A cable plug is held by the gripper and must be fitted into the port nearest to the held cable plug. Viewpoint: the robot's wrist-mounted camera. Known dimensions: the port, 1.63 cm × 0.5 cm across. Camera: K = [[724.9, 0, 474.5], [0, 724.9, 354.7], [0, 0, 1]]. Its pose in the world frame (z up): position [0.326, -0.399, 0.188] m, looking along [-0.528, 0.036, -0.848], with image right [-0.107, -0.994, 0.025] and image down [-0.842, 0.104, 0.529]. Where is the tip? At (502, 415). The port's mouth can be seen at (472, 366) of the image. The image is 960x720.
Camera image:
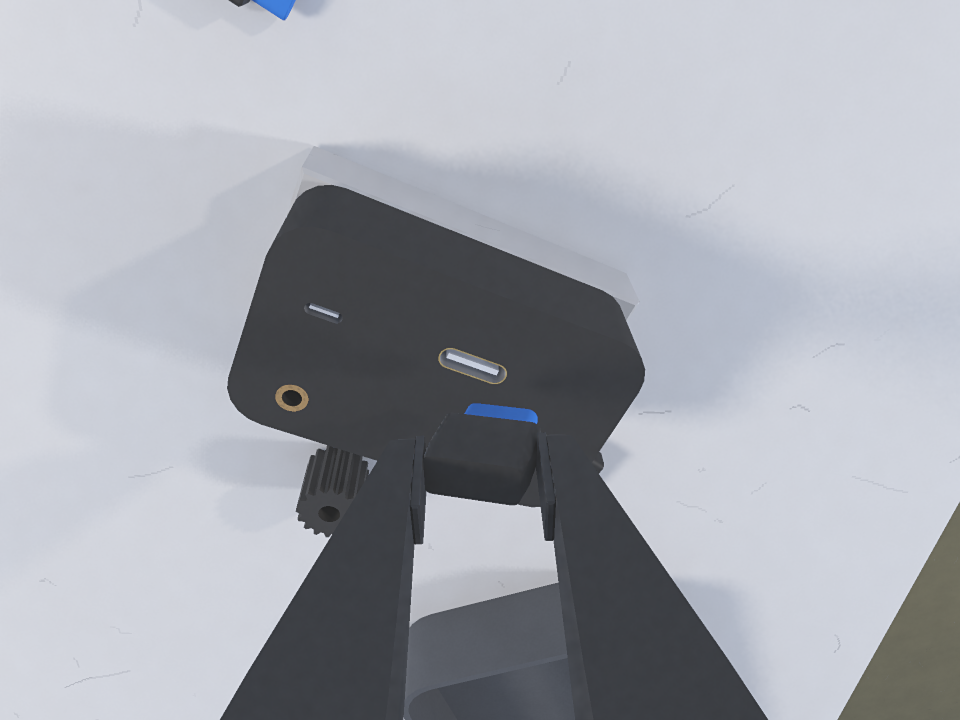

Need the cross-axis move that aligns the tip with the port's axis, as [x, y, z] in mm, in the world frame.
[4.7, 5.7, 0.0]
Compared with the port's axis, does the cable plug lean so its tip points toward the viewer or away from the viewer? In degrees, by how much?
9 deg away
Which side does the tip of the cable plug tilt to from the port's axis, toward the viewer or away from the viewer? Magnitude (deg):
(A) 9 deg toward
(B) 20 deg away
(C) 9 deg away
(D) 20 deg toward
C
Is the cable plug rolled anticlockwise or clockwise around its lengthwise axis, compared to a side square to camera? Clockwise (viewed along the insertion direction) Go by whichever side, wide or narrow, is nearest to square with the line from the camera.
Anticlockwise
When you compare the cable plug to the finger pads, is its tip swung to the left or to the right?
Right
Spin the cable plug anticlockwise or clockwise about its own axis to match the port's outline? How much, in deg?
25 deg clockwise
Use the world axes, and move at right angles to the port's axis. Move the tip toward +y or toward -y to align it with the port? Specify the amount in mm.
5.7 mm +y
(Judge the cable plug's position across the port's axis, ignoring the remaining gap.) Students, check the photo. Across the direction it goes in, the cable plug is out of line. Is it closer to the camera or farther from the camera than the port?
Farther
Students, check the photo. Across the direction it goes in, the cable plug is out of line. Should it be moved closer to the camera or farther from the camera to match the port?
Closer
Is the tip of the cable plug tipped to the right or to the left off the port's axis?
Right
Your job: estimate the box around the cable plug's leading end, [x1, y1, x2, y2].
[467, 402, 537, 427]
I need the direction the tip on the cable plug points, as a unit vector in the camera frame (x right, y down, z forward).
[0.26, -0.39, 0.88]
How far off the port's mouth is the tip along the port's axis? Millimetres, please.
13.7 mm
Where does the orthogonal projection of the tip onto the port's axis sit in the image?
(474, 400)
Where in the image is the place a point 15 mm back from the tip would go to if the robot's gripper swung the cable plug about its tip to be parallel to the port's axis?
(506, 459)
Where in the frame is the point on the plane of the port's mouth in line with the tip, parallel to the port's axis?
(498, 380)
